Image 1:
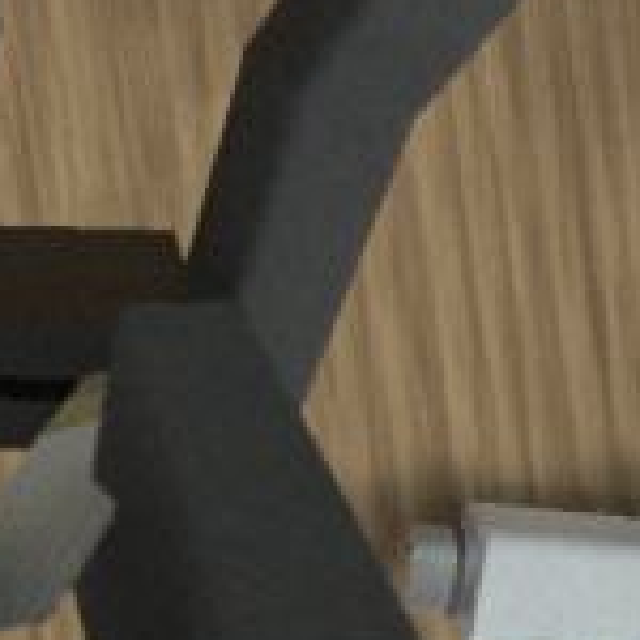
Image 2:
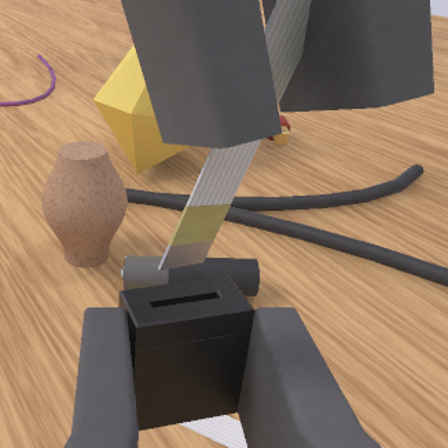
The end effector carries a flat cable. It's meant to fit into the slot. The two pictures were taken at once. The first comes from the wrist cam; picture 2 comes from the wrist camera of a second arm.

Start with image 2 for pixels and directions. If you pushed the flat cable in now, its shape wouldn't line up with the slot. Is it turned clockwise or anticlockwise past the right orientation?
It's turned anticlockwise past it.

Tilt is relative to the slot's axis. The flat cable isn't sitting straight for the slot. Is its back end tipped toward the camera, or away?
Away

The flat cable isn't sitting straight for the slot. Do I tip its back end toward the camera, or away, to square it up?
Toward

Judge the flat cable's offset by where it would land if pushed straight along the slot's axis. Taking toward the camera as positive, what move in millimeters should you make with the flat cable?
-9.5 mm

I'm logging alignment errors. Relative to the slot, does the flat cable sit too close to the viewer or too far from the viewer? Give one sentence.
It sits too close to the viewer.

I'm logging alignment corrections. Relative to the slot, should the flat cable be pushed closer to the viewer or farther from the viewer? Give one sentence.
It should be pushed farther from the viewer.

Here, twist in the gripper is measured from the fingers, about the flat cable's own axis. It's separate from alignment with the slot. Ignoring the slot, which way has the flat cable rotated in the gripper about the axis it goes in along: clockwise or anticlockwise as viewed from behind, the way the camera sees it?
anticlockwise

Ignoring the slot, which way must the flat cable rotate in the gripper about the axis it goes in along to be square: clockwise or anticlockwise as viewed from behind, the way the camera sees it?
clockwise

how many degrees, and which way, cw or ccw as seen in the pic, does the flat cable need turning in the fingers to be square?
28° cw

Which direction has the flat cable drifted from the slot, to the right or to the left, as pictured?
It has drifted to the left.

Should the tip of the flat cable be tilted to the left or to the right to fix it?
The tip should be tilted to the right.

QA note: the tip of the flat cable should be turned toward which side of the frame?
Right

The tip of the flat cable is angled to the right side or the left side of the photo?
It is angled to the left side.
